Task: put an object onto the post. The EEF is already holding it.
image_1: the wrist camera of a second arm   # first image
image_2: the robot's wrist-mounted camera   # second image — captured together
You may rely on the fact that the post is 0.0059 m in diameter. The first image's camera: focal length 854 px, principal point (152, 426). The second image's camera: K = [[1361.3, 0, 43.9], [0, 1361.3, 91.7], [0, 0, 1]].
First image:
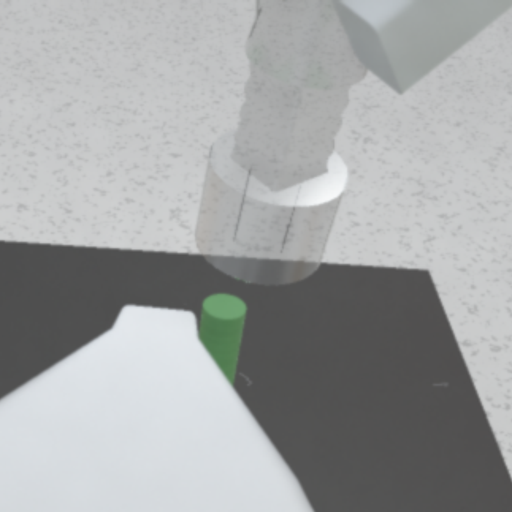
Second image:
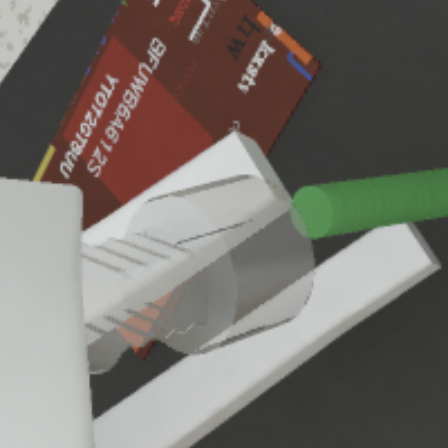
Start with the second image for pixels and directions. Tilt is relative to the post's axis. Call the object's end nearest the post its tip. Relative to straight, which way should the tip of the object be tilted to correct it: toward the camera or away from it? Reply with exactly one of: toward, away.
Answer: away
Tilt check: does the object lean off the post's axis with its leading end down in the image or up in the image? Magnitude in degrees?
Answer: 5.7° up
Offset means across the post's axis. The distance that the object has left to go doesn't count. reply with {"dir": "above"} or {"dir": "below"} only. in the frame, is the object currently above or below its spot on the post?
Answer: {"dir": "below"}
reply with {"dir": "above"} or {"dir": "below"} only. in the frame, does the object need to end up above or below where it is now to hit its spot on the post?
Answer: {"dir": "above"}
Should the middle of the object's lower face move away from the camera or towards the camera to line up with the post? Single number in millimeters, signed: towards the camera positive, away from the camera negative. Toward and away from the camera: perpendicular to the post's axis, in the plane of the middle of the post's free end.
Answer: 0
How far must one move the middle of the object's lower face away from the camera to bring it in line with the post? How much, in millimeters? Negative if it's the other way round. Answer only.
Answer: 0
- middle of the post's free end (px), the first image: (224, 306)
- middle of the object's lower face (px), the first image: (258, 243)
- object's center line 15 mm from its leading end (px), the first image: (285, 137)
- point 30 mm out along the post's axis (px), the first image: (258, 85)
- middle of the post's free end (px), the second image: (311, 212)
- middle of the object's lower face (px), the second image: (256, 250)
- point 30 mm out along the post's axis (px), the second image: (119, 240)
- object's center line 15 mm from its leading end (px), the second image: (152, 283)
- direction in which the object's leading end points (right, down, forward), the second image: [0.78, -0.15, 0.61]
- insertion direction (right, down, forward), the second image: [0.75, -0.03, 0.66]
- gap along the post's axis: 11 mm
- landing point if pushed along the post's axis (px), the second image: (318, 239)
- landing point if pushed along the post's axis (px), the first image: (246, 313)
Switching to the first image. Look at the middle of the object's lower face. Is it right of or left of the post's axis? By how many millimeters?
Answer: 3 mm right
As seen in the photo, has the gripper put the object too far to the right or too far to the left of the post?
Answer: It has put it too far to the right.
